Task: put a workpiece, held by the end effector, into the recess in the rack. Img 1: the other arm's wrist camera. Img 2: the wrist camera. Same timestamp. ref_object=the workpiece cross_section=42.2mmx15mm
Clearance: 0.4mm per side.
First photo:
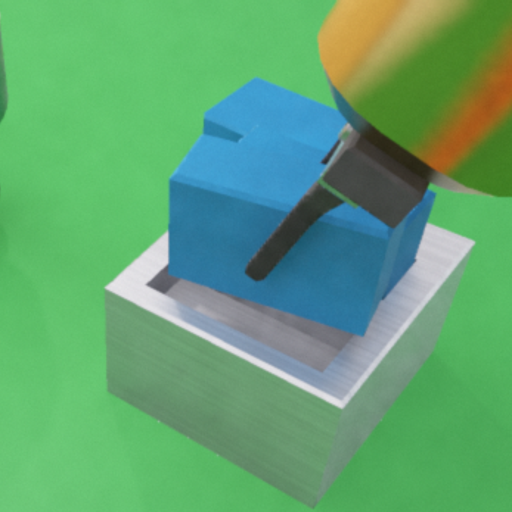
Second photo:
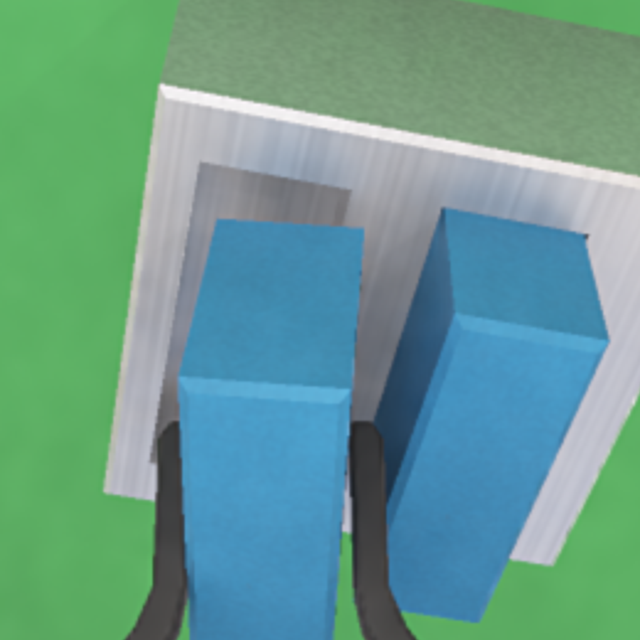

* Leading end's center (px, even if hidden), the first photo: [274, 283]
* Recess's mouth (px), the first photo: [249, 305]
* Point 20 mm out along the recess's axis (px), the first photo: [260, 231]
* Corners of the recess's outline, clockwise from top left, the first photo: [144, 285], [185, 246], [361, 326], [322, 372]
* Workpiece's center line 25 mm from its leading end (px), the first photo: [288, 190]
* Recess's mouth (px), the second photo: [241, 339]
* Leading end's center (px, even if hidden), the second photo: [286, 379]
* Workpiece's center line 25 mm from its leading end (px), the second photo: [263, 538]
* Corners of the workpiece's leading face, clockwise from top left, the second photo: [227, 222], [355, 230], [336, 510], [230, 502]
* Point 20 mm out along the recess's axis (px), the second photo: [228, 460]
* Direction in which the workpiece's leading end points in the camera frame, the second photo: [0.10, -0.66, 0.74]
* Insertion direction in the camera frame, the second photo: [0.05, -0.67, 0.74]
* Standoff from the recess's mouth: 3 mm
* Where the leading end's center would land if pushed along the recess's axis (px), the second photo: [287, 362]
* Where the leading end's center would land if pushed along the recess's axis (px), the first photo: [272, 294]
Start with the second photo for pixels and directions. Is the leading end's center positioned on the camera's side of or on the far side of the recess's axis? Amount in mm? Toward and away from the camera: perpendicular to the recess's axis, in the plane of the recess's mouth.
Far side, 3 mm
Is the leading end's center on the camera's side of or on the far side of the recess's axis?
Far side
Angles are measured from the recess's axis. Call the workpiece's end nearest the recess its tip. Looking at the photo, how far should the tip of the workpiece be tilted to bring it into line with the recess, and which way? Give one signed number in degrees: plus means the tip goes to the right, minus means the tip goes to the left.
-3°
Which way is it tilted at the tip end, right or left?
right
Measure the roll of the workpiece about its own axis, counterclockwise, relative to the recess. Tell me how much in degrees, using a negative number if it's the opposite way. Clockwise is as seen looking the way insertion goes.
10
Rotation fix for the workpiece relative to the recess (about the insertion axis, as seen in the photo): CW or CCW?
CW
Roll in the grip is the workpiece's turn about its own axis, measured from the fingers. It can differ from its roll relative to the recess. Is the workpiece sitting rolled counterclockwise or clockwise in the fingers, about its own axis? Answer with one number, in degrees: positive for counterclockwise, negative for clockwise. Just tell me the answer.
-1
